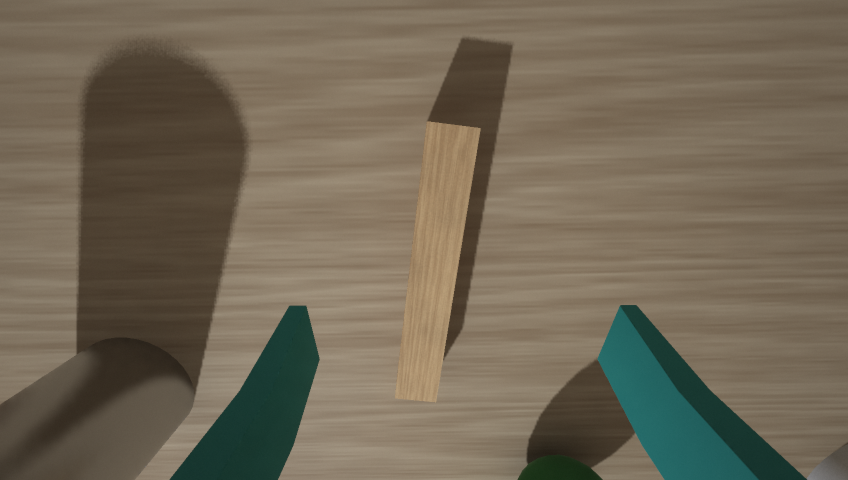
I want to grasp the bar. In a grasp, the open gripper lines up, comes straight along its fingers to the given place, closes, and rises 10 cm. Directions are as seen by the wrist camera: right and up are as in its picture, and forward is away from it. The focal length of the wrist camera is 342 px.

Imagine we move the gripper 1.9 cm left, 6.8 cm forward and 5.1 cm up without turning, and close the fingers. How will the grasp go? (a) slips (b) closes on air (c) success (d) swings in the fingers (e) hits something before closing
c

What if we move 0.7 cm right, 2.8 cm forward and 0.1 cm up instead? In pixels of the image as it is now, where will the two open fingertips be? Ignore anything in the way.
(360, 308) and (585, 308)

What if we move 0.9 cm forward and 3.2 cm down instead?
(323, 435) and (591, 435)
